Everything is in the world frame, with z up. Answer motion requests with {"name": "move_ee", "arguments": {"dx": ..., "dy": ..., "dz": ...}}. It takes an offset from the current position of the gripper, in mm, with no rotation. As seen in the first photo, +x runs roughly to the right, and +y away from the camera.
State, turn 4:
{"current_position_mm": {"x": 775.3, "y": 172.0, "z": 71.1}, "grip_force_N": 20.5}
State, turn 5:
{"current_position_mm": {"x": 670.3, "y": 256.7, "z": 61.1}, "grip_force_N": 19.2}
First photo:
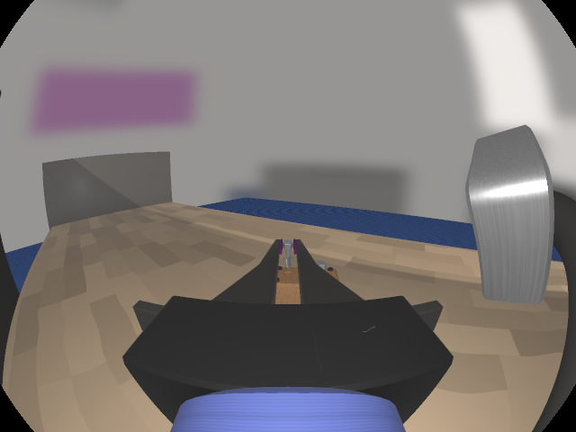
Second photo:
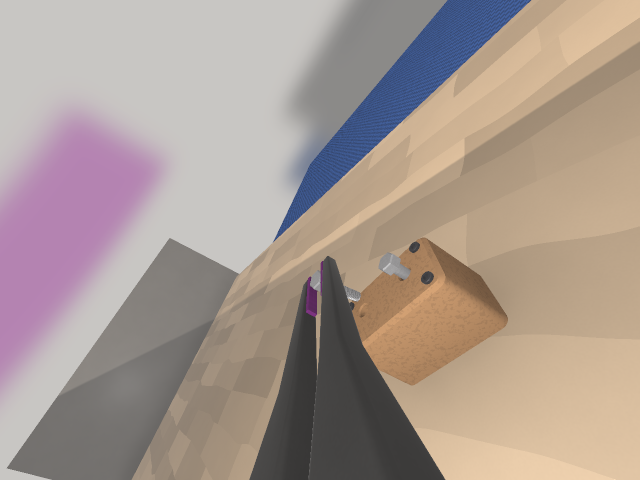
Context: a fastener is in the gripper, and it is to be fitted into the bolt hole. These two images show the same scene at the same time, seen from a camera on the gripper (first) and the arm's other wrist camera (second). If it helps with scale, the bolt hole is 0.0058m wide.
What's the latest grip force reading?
19.2 N
